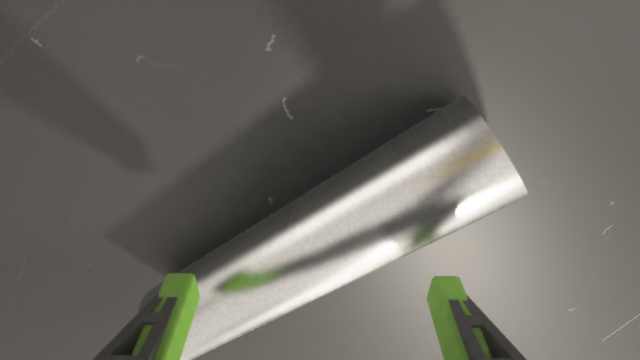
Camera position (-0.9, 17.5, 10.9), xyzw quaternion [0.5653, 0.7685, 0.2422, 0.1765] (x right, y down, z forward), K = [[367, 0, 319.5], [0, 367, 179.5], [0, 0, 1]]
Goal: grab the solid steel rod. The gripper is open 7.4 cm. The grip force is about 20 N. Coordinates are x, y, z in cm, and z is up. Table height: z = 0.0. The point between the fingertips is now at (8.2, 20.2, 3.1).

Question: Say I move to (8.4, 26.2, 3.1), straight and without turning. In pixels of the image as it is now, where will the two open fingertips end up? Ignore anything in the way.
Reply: (371, 321) and (580, 323)

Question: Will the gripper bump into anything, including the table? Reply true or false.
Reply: true
